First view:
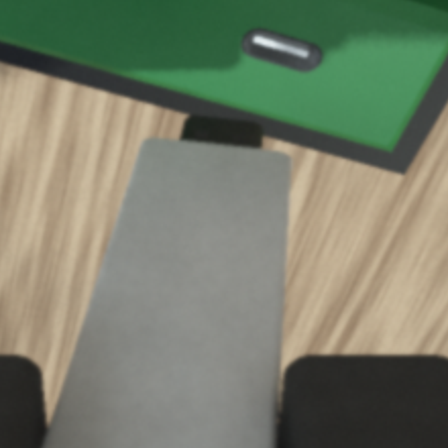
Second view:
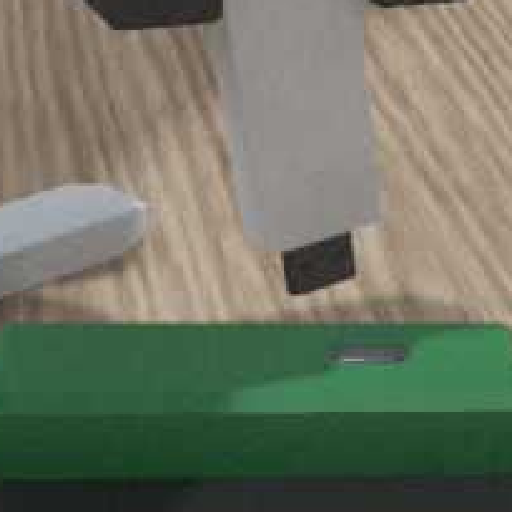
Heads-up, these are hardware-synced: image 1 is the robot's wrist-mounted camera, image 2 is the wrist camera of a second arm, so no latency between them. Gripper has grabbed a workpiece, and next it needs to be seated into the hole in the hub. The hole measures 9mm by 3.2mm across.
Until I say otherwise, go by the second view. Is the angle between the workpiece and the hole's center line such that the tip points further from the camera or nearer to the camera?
Further
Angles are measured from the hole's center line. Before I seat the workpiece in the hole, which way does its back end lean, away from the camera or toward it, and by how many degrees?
Toward the camera, by 4.5 degrees.
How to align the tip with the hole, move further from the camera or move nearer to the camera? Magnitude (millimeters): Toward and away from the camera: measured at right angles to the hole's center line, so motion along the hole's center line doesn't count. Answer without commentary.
5.2 mm further
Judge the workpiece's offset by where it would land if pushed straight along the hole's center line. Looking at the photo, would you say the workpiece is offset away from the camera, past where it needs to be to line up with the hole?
No
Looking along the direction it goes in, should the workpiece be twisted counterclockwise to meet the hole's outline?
No.
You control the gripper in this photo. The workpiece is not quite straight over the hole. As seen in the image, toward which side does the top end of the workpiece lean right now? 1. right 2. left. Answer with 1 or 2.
2
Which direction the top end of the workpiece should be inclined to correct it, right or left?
It should be inclined to the right.
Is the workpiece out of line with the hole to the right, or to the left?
left
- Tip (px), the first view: [223, 126]
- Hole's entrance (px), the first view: [282, 50]
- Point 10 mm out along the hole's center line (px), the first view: [294, 100]
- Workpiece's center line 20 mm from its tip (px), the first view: [196, 274]
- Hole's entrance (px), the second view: [368, 354]
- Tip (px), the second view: [321, 283]
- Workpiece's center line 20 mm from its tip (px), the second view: [297, 115]
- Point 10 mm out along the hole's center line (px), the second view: [373, 277]
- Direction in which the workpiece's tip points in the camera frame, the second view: [0.11, 0.76, 0.64]
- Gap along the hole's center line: 11.4 mm
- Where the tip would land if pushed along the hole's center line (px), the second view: [318, 373]
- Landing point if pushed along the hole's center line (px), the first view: [216, 67]
